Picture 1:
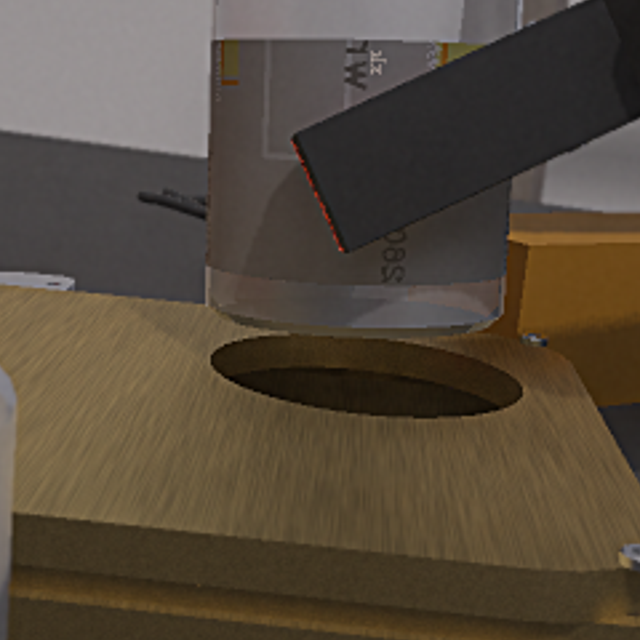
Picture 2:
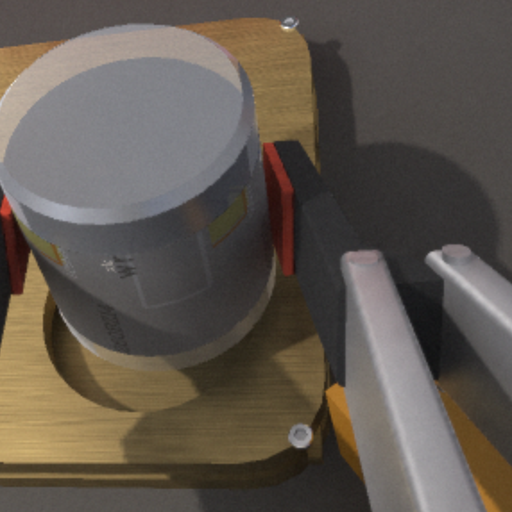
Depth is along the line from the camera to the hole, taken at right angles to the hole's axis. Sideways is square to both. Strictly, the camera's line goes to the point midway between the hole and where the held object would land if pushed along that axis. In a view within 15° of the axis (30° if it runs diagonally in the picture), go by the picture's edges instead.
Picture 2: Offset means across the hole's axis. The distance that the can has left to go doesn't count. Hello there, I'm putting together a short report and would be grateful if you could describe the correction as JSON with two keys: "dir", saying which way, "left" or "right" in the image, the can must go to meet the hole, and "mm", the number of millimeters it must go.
{"dir": "left", "mm": 6.8}
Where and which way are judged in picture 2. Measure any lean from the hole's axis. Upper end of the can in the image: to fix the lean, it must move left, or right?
left
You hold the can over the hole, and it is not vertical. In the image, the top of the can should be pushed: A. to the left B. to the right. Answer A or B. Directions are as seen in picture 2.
A
